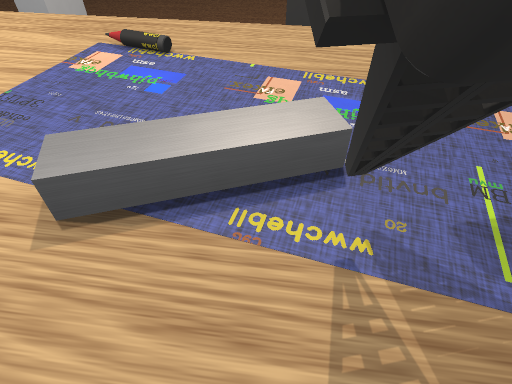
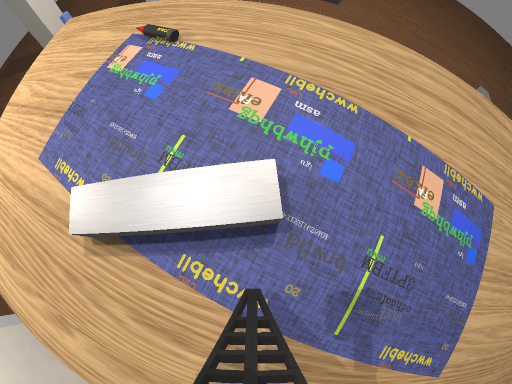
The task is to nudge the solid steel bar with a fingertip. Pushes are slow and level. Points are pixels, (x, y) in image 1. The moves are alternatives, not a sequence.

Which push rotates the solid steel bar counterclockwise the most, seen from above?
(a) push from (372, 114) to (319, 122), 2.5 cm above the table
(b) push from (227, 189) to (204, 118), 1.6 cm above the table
(b)

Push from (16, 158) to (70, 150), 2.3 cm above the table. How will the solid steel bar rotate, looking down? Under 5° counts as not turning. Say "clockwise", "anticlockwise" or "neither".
neither

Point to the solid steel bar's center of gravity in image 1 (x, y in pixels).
(204, 152)
